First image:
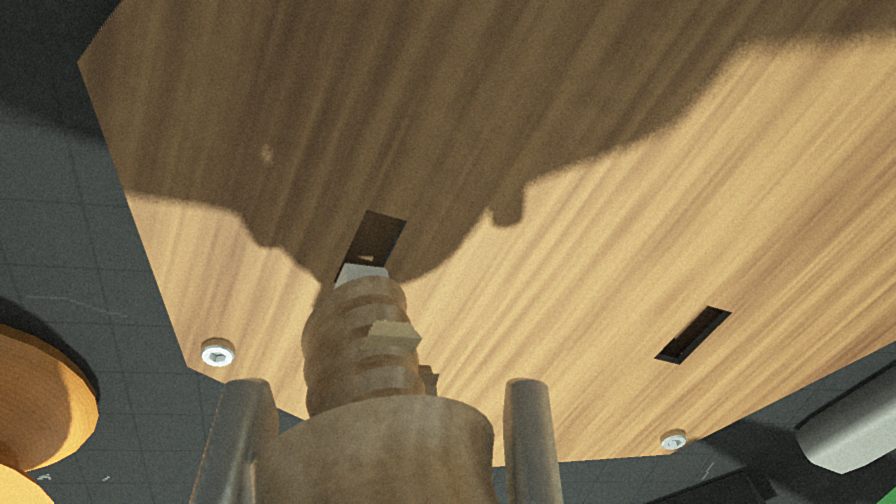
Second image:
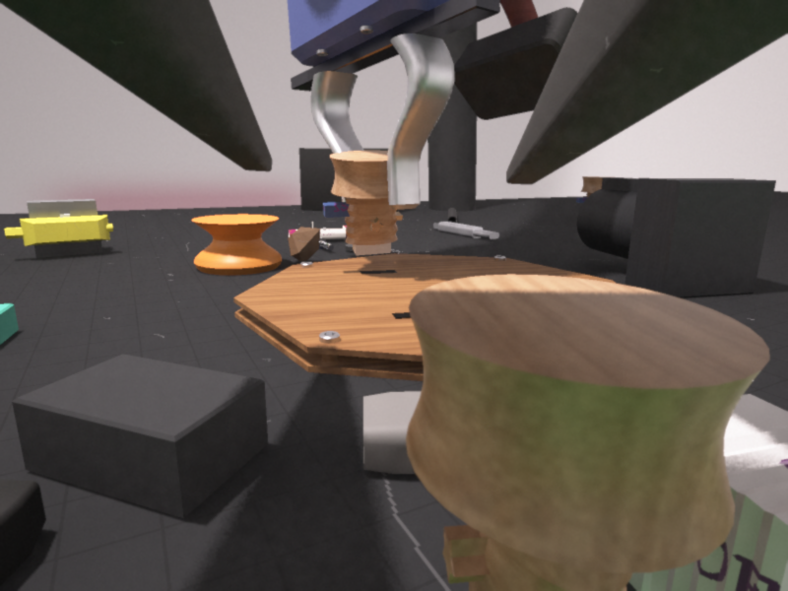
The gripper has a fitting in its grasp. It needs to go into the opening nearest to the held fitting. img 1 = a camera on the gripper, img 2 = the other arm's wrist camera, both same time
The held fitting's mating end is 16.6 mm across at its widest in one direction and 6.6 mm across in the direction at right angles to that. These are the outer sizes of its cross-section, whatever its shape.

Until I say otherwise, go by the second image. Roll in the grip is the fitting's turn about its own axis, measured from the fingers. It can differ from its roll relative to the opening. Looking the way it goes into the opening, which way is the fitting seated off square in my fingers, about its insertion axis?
Clockwise

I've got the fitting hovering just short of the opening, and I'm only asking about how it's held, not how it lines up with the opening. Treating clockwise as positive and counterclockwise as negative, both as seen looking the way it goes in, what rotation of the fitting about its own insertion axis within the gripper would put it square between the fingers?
-23°

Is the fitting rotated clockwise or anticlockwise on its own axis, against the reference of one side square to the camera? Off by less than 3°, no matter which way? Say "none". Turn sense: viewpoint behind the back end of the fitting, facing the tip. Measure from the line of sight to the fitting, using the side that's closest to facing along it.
Anticlockwise

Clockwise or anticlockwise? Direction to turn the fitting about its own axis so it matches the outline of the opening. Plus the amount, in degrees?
Clockwise, 2°

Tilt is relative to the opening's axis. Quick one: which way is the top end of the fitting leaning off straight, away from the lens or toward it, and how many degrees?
Toward the lens, 8°

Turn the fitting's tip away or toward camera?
toward

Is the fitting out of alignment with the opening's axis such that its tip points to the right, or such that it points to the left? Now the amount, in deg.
Right, 1°

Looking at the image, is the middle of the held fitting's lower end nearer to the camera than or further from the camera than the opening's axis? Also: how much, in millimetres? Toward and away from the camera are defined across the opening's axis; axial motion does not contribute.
Further, 1.9 mm

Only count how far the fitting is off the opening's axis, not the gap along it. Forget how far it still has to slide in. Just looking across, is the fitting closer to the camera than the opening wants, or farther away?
farther away

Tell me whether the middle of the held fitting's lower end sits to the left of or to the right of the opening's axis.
Left

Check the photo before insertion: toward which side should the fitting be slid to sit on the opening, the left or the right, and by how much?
The right, 3.0 mm
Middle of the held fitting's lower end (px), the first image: x=349, y=298
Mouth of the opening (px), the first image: x=369, y=252
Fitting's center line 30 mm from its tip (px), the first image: x=375, y=479
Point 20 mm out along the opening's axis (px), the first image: x=370, y=345
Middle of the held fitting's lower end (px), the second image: x=371, y=252
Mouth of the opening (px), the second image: x=378, y=272
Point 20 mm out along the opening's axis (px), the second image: x=378, y=228
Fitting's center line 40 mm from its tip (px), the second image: x=370, y=163
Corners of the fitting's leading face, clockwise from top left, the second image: x=353, y=251, x=386, y=248, x=390, y=252, x=356, y=255
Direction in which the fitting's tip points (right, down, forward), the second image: [0.00, 0.92, 0.40]
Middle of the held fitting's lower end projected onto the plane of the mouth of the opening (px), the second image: x=371, y=271
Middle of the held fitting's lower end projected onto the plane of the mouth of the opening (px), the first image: x=350, y=260

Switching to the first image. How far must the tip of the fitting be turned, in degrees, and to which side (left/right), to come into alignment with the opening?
7 degrees, right

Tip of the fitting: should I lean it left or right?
Right.
